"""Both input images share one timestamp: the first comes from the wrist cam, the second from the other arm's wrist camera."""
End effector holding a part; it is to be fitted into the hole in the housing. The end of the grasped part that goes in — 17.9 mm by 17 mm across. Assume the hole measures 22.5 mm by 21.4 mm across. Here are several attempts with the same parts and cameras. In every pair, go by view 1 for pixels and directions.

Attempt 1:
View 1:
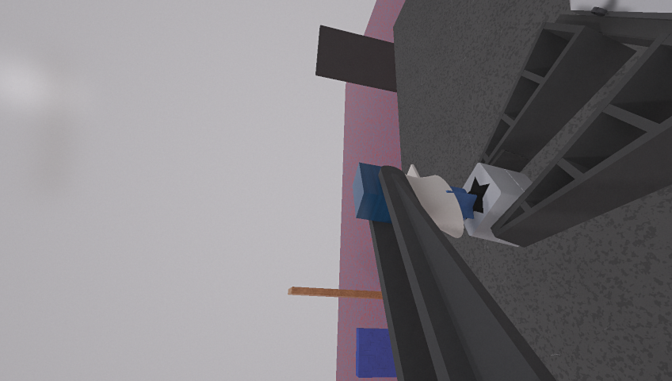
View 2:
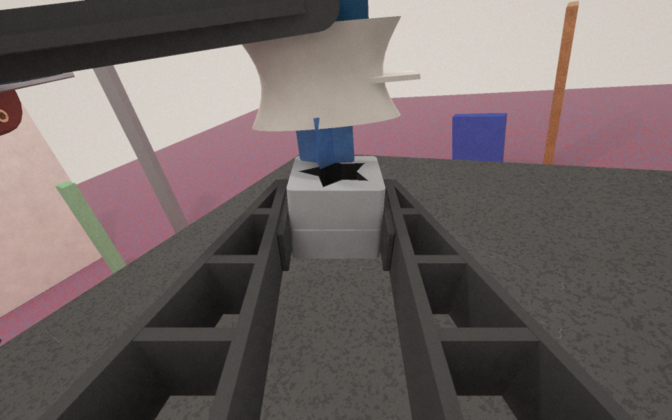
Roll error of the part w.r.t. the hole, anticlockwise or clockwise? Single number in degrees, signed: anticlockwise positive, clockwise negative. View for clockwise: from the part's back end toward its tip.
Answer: 1
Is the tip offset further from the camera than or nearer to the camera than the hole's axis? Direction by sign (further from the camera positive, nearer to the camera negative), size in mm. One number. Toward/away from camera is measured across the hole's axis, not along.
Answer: 0.5
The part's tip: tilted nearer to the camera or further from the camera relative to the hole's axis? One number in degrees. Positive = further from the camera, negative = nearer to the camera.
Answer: 3
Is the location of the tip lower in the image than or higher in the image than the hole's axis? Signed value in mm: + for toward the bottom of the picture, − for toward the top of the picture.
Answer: 5.0
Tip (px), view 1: (466, 206)

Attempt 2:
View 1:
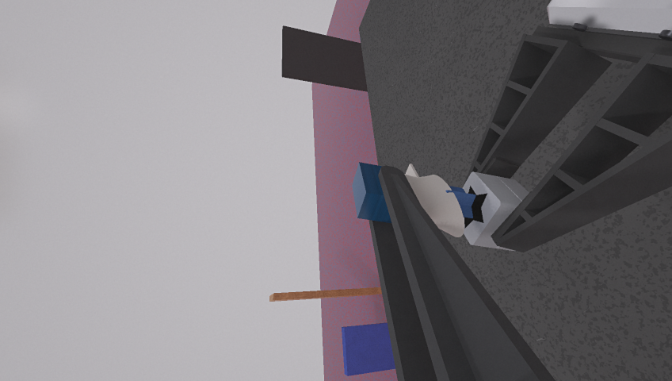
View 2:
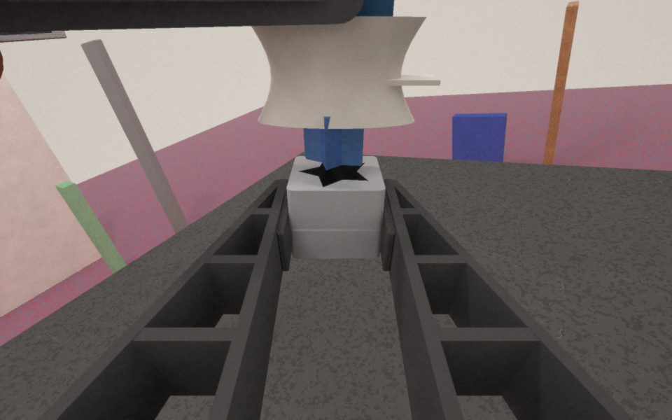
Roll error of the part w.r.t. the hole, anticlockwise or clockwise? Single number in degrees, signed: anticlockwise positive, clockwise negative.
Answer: 0
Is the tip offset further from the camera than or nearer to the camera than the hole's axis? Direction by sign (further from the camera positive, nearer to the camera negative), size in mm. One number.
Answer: 0.0
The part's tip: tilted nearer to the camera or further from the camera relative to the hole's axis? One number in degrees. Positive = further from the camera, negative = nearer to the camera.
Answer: 0
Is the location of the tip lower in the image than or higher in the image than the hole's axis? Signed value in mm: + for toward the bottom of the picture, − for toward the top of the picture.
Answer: 0.0
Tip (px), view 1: (464, 206)
